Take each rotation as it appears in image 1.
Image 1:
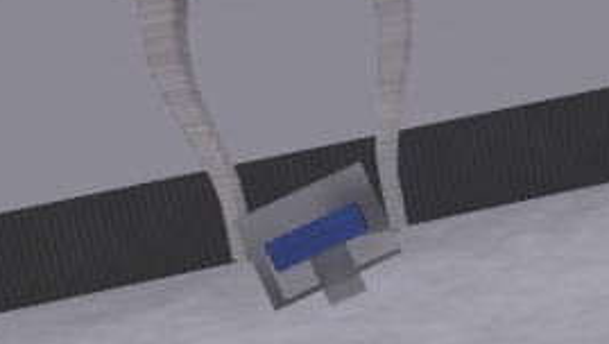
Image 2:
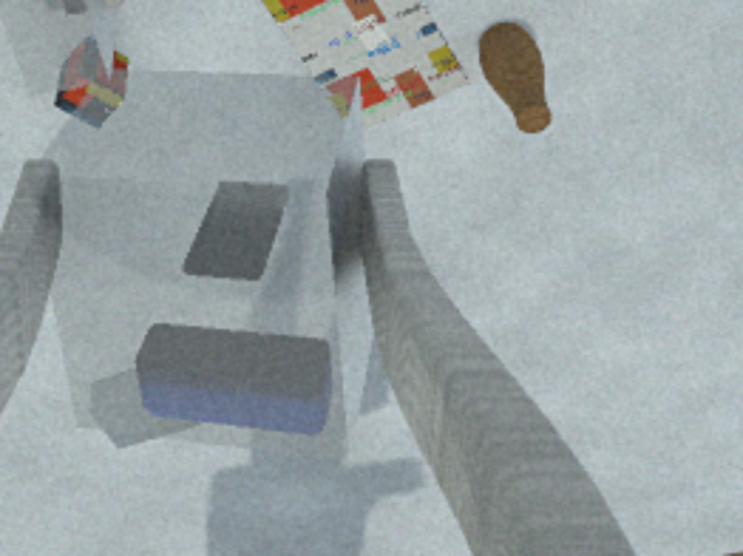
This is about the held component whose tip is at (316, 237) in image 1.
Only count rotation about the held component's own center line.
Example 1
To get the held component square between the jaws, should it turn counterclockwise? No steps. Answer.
No
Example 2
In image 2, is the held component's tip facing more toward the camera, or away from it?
Away
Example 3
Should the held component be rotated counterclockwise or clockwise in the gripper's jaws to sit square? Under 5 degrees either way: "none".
Clockwise
